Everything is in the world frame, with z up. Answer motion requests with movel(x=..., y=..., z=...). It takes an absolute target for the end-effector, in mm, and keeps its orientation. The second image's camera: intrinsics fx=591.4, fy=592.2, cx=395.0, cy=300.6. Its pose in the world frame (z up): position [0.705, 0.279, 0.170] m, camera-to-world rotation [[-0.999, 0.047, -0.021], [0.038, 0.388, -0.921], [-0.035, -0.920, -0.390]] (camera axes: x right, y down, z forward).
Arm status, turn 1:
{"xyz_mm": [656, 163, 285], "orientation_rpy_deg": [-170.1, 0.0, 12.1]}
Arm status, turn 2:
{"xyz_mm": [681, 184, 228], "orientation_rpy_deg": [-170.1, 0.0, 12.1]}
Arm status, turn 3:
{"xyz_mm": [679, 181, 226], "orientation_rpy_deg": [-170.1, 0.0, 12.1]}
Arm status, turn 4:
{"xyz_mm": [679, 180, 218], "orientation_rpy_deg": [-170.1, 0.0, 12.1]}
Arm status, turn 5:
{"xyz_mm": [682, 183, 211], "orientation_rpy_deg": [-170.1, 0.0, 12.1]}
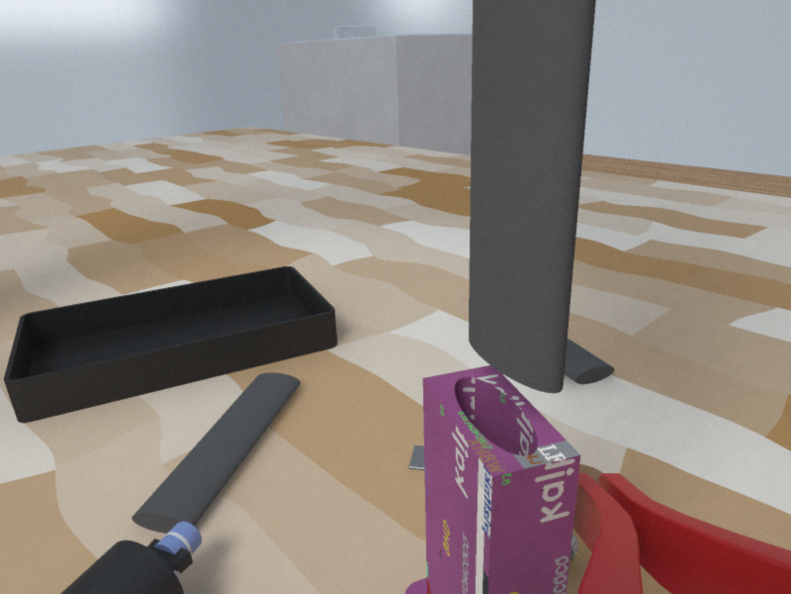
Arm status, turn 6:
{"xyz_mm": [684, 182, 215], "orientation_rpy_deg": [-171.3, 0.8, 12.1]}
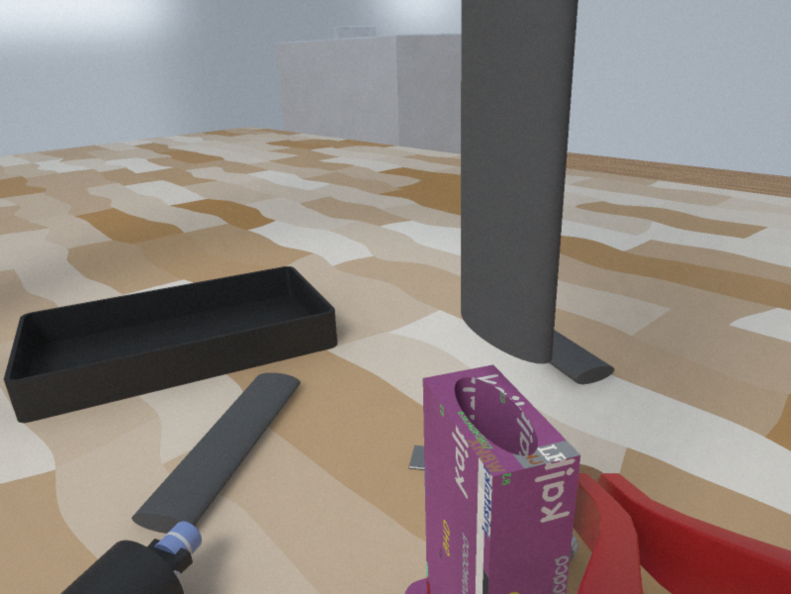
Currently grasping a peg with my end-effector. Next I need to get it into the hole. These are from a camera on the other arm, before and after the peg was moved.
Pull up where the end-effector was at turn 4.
[679, 180, 218]
